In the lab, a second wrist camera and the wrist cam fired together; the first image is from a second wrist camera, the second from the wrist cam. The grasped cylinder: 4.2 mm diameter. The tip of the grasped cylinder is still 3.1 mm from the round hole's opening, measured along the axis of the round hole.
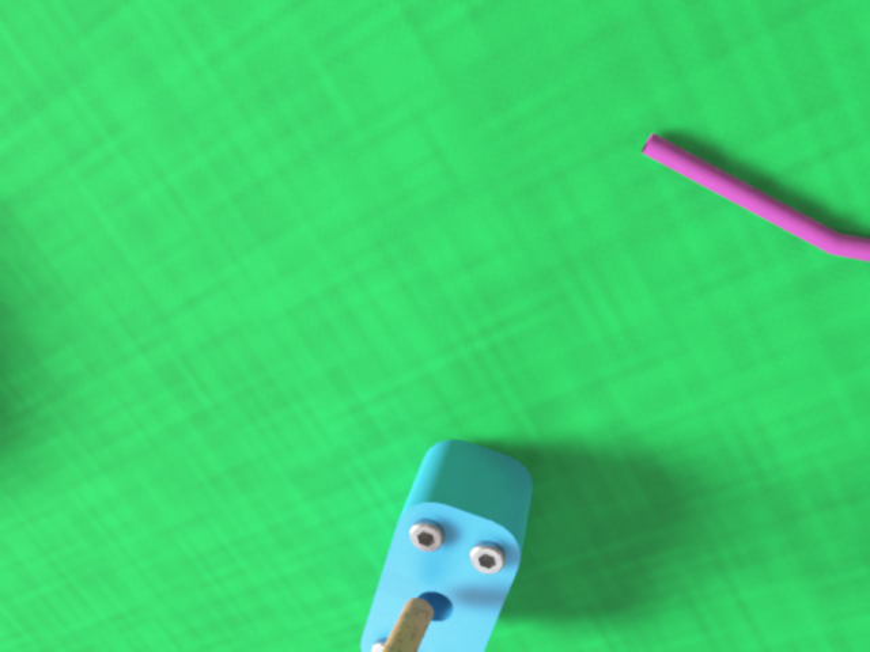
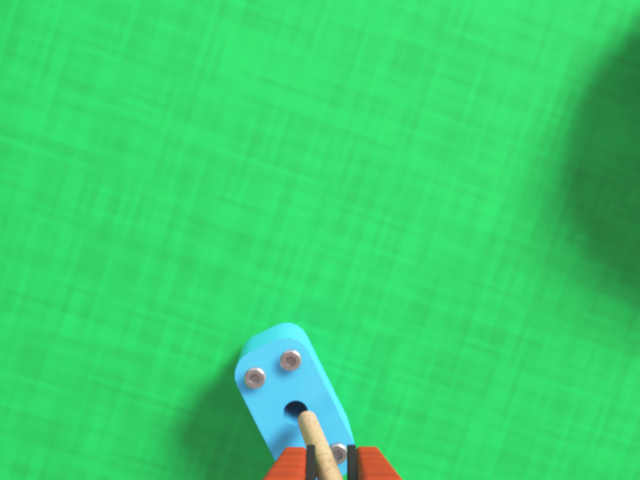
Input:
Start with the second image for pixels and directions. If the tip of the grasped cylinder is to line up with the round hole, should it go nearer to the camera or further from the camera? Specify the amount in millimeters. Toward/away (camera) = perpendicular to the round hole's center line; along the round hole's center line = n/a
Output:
Nearer, 1 mm
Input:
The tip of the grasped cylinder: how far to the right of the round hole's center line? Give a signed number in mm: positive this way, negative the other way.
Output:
2
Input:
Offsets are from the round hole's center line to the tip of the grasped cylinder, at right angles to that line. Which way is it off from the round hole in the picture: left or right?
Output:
Right
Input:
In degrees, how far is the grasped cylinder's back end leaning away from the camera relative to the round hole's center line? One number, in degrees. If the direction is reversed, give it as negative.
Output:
0
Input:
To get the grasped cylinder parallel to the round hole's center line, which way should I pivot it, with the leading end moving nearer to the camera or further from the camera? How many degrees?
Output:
0 degrees
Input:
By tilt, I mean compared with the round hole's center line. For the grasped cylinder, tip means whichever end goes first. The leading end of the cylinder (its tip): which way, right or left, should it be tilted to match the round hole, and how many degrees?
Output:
Right, 6°
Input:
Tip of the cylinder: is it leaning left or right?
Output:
Left.
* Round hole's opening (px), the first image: [434, 606]
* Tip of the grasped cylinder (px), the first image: [419, 609]
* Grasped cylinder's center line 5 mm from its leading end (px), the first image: [408, 633]
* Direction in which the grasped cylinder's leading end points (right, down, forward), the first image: [0.29, -0.32, 0.90]
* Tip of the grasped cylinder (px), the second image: [307, 420]
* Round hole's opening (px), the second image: [295, 412]
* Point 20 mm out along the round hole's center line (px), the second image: [296, 449]
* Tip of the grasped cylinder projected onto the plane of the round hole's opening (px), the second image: [306, 414]
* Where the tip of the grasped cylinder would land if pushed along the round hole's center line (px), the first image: [424, 594]
